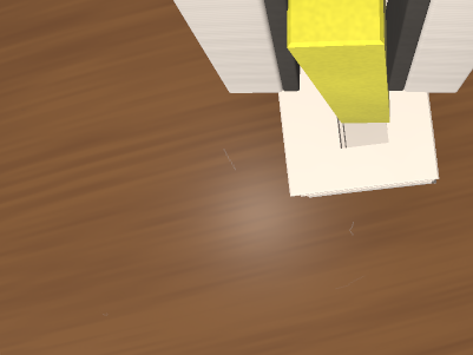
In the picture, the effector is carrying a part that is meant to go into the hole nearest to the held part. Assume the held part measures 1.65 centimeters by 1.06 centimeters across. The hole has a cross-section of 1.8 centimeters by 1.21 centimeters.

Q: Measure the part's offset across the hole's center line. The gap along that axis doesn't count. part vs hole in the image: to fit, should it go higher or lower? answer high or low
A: low
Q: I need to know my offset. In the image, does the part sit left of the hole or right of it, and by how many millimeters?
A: Right of it, 2.1 mm
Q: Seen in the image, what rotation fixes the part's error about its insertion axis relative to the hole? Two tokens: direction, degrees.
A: anticlockwise 6
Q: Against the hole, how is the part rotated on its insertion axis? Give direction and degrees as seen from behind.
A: Clockwise 6°
